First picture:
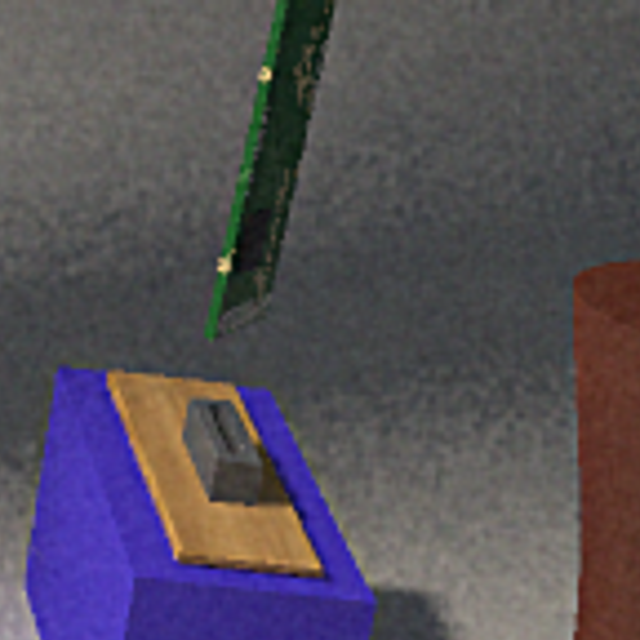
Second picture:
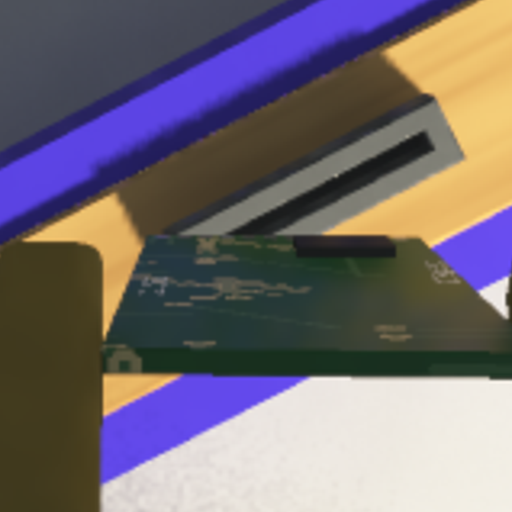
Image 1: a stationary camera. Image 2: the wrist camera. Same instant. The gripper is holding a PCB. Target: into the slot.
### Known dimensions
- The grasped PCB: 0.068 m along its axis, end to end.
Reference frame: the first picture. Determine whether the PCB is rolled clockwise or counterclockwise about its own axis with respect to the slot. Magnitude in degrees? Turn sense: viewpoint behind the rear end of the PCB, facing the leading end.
clockwise, 28 degrees
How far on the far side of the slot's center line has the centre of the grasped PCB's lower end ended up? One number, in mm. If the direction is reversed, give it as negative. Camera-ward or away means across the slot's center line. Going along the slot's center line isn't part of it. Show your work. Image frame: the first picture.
Leading end at (235, 327), slot at (225, 428)
Gap along the axis ≈ 14.4 mm
Pushed straight in, it lands at (219, 417)
Its miss has a component of 9.6 px to the far side
Scale that way ≈ 1.82 px/mm
Offset = 9.6 / 1.82 = 5.3 mm
Answer: 5.3
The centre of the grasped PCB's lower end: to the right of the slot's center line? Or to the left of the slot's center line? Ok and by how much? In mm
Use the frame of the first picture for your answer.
left, 1.3 mm
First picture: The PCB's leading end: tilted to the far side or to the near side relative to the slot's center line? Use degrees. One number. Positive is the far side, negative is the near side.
-3
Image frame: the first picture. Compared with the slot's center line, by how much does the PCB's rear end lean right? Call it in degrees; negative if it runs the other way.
3
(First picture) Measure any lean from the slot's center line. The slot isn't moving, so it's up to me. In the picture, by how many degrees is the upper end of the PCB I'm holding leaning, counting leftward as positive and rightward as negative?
-3°
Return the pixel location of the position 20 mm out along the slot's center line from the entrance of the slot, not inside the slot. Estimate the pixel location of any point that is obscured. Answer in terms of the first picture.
(247, 302)
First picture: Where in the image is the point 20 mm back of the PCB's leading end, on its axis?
(263, 199)
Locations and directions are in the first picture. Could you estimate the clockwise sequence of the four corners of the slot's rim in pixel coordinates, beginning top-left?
(207, 402), (220, 403), (245, 455), (231, 454)
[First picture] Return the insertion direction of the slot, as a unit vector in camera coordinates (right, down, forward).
[-0.14, 0.90, 0.42]
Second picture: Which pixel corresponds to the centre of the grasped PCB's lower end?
(282, 243)
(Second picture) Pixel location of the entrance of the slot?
(315, 198)
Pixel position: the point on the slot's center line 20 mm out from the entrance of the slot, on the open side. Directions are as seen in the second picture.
(339, 222)
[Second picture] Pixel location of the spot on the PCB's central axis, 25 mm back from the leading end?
(292, 275)
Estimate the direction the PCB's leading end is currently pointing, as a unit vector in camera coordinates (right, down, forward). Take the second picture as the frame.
[0.06, -0.09, 0.99]
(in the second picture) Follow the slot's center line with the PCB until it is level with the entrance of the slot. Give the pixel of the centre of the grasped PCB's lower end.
(269, 225)
